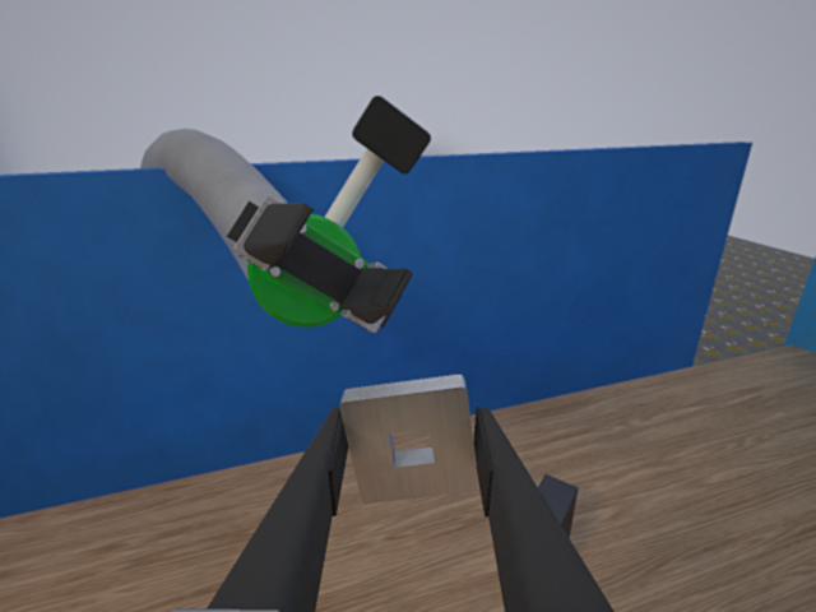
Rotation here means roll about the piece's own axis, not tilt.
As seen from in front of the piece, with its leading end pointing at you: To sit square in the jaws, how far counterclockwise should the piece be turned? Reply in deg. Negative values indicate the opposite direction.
9
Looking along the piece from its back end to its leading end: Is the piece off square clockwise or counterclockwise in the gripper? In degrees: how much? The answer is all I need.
Counterclockwise, 9°
